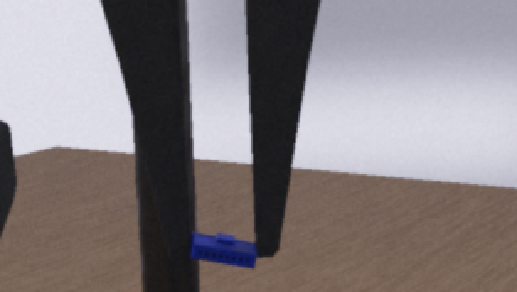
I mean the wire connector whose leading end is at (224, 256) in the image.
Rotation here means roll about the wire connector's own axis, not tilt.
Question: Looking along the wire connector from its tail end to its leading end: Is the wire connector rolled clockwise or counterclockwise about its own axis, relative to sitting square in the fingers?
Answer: counterclockwise

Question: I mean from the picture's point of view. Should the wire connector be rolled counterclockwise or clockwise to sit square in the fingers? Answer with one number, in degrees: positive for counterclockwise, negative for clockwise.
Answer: 13

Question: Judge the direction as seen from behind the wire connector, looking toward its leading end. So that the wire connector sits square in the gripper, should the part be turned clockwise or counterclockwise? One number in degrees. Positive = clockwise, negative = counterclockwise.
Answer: 13
